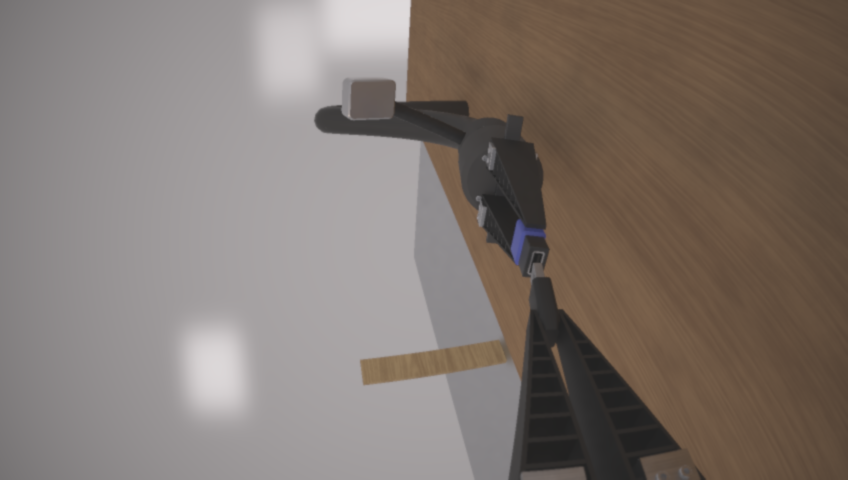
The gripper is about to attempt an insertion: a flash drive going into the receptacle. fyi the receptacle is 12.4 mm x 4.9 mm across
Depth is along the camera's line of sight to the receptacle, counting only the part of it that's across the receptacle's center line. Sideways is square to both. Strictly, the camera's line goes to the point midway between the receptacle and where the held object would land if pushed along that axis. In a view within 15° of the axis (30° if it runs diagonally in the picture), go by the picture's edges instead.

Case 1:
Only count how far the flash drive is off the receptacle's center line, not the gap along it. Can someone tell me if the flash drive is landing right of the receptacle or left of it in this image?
It's landing left of it.
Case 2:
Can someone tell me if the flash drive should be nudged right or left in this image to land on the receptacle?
It should be nudged right.
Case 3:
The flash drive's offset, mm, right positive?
-1.5 mm
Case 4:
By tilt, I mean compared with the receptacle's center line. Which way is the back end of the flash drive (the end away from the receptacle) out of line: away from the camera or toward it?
Away from the camera
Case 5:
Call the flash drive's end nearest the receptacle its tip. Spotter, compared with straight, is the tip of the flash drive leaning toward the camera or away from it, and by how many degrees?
Toward the camera, 10°
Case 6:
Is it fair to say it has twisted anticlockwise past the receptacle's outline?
Yes
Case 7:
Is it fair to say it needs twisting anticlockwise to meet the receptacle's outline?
No
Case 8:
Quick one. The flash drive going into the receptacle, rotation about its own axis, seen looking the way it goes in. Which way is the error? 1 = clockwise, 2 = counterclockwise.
2
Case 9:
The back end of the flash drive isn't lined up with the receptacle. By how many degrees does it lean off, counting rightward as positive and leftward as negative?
-6°
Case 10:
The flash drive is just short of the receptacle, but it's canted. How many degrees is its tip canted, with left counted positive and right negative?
-6°
